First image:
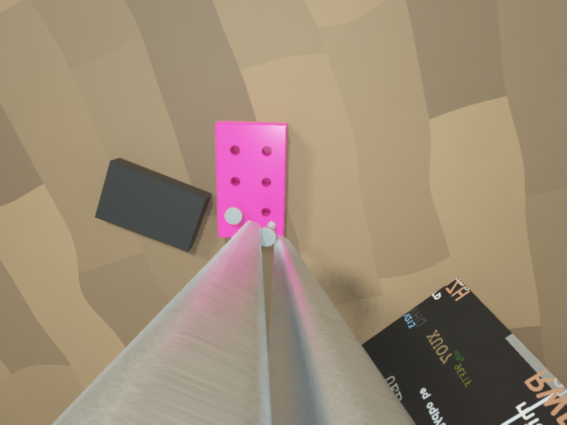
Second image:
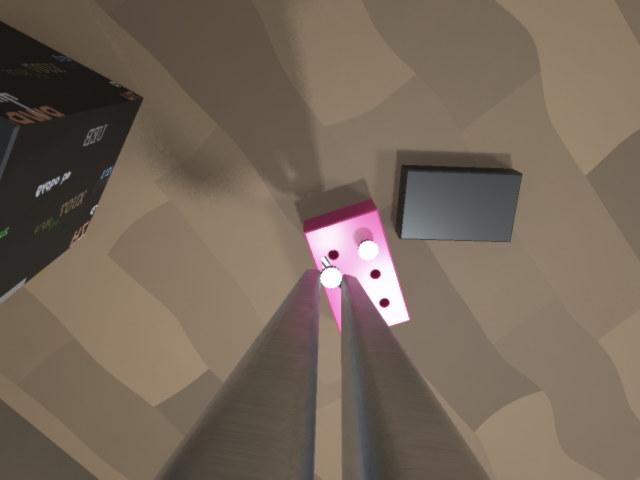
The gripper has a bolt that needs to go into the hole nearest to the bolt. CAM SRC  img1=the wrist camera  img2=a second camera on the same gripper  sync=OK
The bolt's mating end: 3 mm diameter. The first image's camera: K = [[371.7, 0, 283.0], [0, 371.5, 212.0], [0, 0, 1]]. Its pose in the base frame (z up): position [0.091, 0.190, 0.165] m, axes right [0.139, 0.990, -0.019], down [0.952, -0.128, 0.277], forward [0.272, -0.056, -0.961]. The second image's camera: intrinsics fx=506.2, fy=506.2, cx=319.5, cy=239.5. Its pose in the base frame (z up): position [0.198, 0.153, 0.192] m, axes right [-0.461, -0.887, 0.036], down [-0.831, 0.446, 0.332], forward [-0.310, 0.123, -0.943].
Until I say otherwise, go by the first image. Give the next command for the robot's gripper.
Swing the bolt's back end 5° to the right, pivoting on its tip. Shift the bolt 3 mm to the left and 2 mm toward the viewer. Then slide it straight in.

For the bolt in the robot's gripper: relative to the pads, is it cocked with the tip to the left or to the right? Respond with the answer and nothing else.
Right

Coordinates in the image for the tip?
[271, 224]

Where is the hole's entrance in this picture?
[266, 212]

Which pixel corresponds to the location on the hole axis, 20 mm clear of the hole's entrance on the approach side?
[262, 227]

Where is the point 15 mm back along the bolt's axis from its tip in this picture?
[266, 236]

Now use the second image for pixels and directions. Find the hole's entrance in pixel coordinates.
[333, 254]

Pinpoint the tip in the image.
[325, 259]

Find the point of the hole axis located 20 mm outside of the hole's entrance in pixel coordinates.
[337, 276]

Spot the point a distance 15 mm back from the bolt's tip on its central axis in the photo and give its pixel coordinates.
[331, 276]

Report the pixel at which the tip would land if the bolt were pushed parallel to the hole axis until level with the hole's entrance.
[324, 251]

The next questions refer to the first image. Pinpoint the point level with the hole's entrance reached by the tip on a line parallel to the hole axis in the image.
[272, 218]

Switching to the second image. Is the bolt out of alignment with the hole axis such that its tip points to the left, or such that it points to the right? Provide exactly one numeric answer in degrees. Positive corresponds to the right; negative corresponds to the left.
-5

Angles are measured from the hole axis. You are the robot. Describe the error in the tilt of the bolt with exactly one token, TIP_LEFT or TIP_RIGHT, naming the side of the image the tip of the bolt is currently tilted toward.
TIP_LEFT

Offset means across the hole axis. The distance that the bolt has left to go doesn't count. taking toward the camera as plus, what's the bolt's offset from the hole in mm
+2 mm

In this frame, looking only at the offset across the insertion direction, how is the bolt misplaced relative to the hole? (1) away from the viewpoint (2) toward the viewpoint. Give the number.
2
